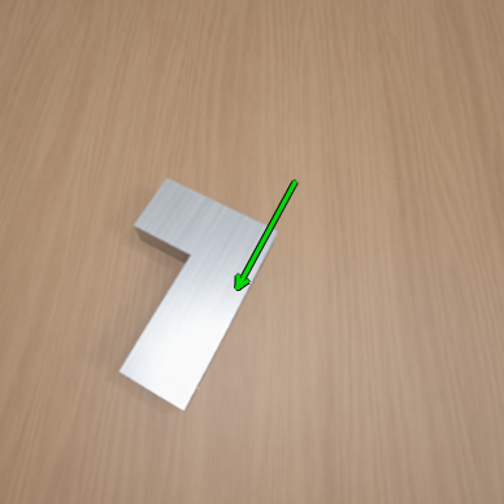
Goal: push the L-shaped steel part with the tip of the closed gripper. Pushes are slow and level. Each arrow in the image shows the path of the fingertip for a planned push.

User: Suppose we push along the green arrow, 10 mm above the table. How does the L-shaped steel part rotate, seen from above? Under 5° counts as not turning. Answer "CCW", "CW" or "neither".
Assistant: CW

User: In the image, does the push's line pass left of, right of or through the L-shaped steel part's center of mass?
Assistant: Right of it

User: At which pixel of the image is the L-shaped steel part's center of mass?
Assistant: [198, 279]

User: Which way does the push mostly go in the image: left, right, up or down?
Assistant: down

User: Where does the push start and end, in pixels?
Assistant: From [294, 182] to [237, 287]
